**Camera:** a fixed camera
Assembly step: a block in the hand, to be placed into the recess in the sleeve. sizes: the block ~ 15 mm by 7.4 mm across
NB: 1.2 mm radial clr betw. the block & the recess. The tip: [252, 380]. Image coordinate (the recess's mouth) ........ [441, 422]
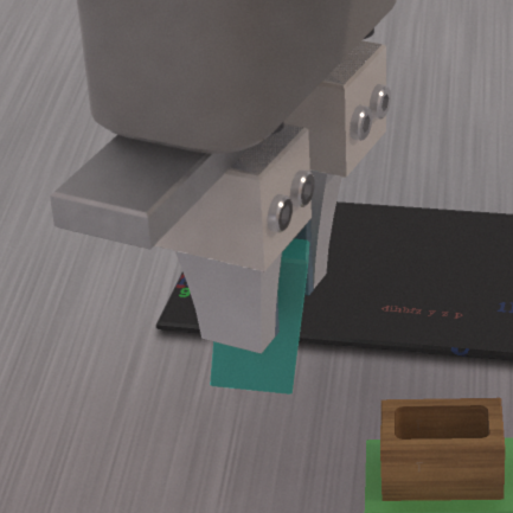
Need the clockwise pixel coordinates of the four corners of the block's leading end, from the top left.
[215, 365], [291, 373], [289, 394], [212, 386]

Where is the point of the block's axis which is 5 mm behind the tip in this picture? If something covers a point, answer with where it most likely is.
[254, 358]

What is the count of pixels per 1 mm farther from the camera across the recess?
3.4

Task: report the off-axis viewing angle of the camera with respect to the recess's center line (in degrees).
51.4°

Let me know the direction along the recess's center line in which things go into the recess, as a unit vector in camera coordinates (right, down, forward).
[0.06, 0.78, 0.62]

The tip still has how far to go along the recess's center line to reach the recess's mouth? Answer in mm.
11.1 mm

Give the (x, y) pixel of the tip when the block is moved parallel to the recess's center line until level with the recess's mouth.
[256, 427]

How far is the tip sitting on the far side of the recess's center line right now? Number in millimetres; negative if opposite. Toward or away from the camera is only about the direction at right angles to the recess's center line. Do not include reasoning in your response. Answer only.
1.2

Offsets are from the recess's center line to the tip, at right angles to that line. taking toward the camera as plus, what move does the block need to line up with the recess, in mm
+1.2 mm

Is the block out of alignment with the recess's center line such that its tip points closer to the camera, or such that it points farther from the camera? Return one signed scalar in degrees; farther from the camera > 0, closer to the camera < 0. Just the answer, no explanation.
0.9

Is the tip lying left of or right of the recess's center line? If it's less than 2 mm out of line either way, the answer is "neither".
Left

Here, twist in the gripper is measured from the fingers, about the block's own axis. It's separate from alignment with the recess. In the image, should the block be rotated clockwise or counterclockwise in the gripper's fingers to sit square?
clockwise

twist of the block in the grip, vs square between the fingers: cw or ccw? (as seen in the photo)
ccw

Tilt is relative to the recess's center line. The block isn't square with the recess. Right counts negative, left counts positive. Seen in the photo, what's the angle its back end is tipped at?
-8.9°

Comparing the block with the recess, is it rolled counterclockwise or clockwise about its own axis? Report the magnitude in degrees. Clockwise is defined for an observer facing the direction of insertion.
Counterclockwise, 0.4°

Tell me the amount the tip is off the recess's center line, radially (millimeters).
34.5 mm
